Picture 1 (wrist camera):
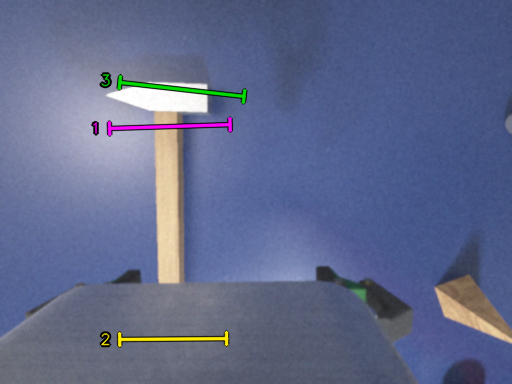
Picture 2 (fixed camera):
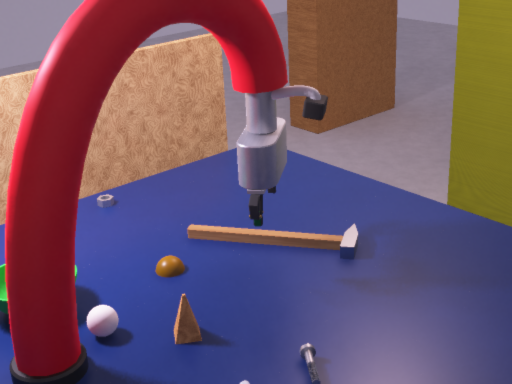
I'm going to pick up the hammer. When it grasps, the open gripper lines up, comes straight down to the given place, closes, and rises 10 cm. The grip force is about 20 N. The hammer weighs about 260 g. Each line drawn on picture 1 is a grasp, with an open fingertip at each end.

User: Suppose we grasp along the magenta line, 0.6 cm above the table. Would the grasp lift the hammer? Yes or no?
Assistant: Yes

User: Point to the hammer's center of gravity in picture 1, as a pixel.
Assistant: (171, 127)
